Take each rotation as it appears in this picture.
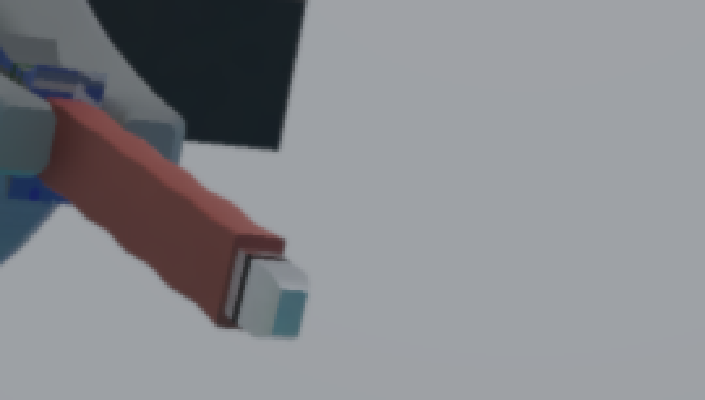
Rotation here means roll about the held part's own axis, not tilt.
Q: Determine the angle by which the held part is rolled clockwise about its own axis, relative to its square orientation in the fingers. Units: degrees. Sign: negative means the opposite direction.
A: 1
